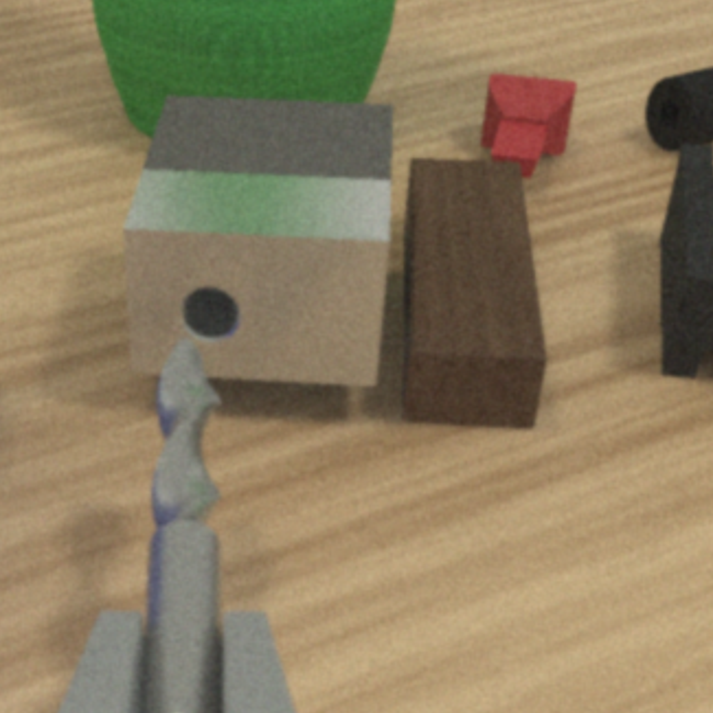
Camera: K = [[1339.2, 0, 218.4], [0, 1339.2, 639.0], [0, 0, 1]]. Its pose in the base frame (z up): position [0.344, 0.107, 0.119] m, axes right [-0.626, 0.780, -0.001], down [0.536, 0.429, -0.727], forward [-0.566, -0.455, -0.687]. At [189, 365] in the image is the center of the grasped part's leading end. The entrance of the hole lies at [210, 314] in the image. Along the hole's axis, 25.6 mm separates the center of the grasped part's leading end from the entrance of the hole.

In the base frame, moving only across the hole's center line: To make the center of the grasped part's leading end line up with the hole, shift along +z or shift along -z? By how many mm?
-z, 7.2 mm
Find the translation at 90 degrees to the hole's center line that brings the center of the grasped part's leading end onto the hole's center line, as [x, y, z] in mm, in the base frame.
[0.1, -0.1, -7.2]
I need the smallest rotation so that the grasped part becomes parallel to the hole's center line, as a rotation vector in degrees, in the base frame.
[-1, 1, -6]
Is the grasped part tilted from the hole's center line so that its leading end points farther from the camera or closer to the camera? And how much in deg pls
farther, 3°
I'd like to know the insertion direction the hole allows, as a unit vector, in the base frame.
[-0.84, -0.54, 0.00]
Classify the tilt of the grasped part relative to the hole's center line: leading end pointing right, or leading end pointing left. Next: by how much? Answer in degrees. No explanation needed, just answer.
left, 6°
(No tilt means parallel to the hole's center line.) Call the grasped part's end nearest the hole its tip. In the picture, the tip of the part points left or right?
left
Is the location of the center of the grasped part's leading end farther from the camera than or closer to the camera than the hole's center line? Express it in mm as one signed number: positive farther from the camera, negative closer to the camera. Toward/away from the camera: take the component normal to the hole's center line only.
-7.1
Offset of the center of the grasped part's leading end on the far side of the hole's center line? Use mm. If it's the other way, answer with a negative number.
-7.1
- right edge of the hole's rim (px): [237, 321]
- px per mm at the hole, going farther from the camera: 6.0
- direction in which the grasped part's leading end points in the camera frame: [0.00, -0.67, 0.75]
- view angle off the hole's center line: 30°
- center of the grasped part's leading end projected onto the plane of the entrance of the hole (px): [210, 270]
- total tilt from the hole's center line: 6°
